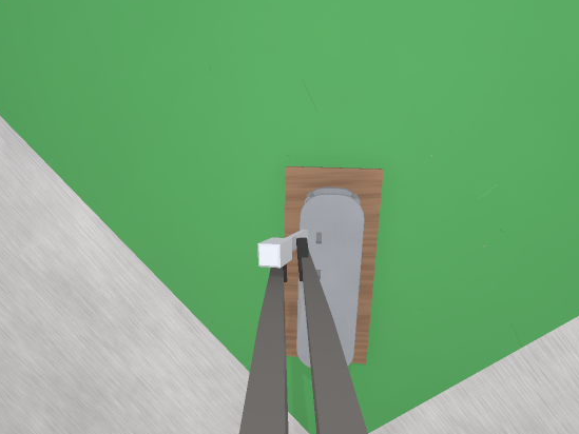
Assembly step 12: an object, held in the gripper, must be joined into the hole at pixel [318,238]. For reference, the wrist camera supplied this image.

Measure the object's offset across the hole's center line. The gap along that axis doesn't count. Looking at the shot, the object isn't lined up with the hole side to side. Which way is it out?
Left

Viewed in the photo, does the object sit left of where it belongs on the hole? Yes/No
Yes

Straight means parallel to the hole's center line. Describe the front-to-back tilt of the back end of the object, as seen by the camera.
Leaning toward the camera

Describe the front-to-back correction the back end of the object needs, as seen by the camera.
Leaning away from the camera

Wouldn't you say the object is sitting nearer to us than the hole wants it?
Yes

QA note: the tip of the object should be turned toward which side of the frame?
Left

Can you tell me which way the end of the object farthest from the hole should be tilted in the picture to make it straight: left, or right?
Right

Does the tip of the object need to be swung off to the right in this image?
No.
